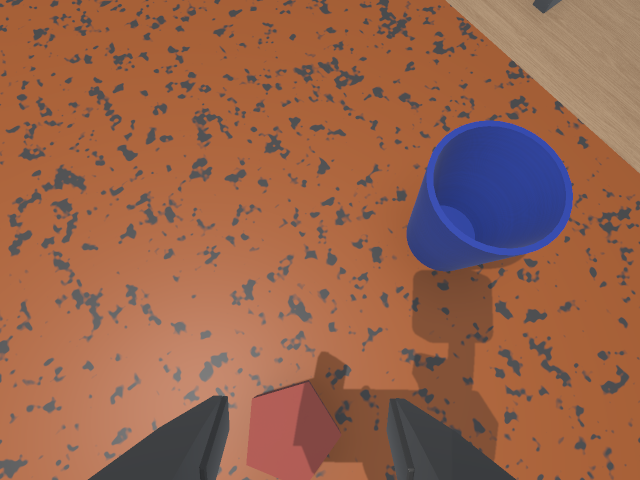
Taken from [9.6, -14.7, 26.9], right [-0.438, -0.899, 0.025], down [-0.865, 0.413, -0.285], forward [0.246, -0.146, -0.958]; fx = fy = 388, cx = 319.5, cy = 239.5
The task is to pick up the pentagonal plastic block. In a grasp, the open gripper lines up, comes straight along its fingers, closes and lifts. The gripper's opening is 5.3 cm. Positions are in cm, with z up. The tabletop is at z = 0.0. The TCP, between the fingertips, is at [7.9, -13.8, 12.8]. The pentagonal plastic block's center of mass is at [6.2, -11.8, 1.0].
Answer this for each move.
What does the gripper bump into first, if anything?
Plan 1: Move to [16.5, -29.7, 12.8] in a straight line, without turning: Nothing
